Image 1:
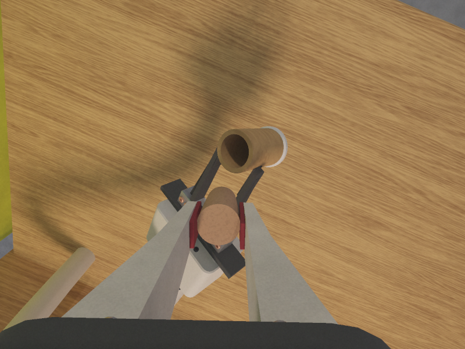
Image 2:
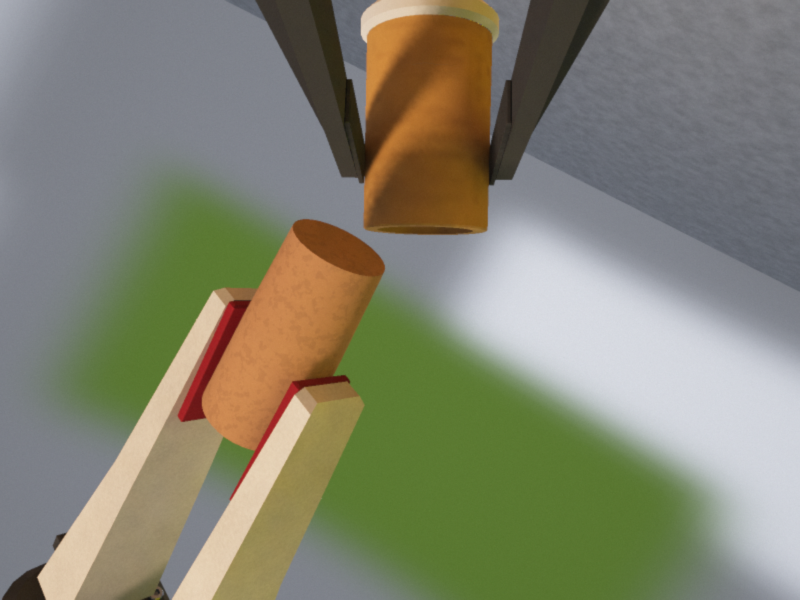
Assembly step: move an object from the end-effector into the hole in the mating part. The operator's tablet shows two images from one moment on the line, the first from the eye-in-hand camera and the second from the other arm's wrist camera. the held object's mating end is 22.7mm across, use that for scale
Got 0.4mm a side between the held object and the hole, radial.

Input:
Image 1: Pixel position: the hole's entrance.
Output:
(234, 151)
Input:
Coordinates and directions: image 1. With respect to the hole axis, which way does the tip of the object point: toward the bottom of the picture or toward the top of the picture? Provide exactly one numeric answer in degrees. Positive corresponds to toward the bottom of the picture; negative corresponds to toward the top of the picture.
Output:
-12
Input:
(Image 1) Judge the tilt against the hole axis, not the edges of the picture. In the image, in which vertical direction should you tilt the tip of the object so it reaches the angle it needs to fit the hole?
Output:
Down
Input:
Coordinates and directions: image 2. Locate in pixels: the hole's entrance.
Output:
(425, 230)
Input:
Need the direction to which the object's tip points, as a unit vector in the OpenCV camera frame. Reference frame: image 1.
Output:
[0.00, -0.21, 0.98]
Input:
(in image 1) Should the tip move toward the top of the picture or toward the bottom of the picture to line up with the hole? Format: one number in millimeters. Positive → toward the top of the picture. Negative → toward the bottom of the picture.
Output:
31.0
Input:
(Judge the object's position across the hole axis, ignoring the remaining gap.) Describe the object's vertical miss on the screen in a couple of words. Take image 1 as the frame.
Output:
Too far down
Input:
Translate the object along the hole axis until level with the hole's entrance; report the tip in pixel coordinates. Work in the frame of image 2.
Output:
(340, 216)
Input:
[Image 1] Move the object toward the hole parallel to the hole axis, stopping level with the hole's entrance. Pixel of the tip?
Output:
(226, 198)
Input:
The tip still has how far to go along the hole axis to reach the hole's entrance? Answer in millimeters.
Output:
5.9 mm
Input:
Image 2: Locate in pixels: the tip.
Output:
(339, 246)
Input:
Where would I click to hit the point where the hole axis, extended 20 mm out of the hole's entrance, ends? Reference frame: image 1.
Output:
(216, 153)
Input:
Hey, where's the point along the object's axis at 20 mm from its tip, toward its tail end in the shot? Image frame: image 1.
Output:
(220, 209)
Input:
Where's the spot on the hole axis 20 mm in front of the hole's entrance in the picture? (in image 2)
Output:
(423, 311)
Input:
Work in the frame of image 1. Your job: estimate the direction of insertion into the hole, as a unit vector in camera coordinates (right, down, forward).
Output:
[0.57, -0.14, 0.81]
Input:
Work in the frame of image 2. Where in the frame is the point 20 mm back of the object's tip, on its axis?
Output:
(299, 325)
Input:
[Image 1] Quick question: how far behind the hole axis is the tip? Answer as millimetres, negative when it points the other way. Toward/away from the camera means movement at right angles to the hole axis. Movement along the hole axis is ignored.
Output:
16.5
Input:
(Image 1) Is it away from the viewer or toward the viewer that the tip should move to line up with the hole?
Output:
toward
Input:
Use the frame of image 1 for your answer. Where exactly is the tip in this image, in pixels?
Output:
(221, 200)
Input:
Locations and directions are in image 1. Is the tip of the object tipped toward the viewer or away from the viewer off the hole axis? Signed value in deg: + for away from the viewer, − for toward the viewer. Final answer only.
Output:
33
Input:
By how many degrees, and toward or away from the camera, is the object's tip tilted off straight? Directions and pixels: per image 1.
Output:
33 degrees, away from the camera.
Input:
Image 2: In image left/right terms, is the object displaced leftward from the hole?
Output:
Yes
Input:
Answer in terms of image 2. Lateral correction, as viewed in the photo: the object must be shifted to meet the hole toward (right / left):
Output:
Right
